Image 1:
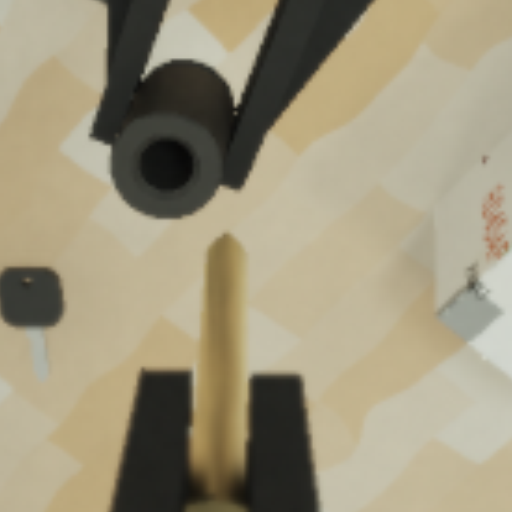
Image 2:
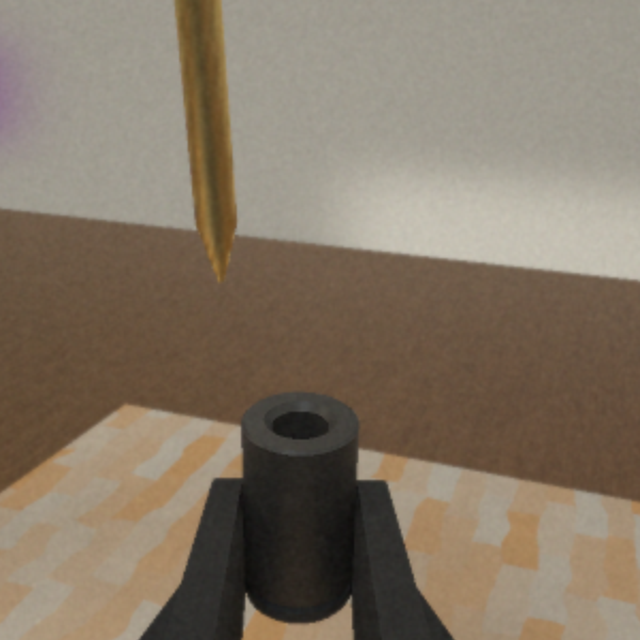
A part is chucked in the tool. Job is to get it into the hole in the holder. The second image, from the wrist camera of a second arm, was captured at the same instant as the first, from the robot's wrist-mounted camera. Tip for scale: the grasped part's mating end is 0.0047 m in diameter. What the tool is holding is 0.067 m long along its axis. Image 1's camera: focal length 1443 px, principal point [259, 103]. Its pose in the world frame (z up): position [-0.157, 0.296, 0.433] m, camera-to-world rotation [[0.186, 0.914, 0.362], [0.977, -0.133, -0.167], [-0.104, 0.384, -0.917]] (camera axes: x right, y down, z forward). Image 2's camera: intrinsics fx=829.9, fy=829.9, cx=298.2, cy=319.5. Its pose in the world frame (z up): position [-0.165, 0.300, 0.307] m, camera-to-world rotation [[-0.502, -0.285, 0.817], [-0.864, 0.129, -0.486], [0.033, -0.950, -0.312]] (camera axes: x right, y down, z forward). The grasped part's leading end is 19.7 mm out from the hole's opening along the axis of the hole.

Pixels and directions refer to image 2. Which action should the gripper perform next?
Swing the part's rear end 3° right, pivoting on its tip. Shift the part 9.4 mm right and 1.5 mm to the far side. Then slide it straight in.
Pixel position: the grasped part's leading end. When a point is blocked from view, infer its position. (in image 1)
[226, 234]
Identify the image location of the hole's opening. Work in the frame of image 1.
[165, 167]
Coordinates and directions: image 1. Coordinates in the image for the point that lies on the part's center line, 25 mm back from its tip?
[223, 323]
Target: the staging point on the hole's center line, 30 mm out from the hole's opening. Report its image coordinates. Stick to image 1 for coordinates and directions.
[137, 257]
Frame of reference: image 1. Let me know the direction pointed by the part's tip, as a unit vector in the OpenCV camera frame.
[-0.01, -0.28, 0.96]
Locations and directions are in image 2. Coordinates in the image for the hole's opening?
[300, 419]
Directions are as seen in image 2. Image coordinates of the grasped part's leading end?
[221, 281]
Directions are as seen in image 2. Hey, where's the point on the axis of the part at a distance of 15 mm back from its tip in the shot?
[210, 153]
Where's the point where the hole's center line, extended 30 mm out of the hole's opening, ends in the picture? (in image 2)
[302, 190]
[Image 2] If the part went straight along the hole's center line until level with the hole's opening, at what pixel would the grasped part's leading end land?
[225, 427]
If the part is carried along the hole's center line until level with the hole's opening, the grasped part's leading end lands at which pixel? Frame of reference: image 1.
[236, 178]
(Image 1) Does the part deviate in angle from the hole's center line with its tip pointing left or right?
Left
